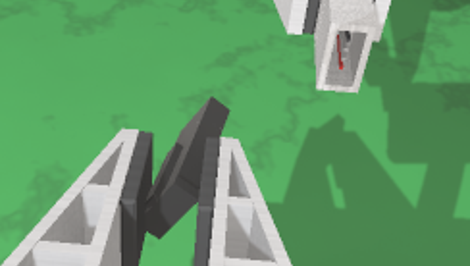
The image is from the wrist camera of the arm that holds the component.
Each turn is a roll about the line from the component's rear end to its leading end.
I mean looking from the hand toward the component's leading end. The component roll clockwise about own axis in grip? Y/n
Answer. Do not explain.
yes

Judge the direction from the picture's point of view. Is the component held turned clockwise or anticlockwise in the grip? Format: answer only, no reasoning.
clockwise
